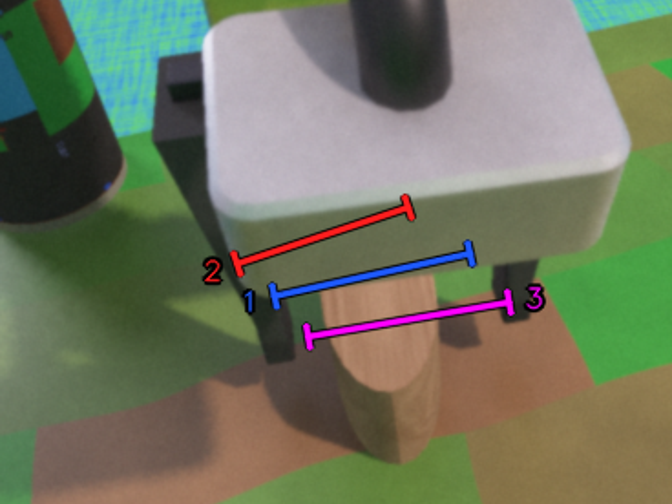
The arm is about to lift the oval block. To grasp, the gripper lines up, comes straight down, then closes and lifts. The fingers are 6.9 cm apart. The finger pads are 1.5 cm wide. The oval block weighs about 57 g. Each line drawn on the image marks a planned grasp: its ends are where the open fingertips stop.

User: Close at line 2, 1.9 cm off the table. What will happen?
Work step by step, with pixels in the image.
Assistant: Open fingertips: (237, 263) and (408, 207)
Way in: clear.
Between the pads: nothing. They close 0.7 cm to the side of it.
Answer: The fingers miss it, and close on air.
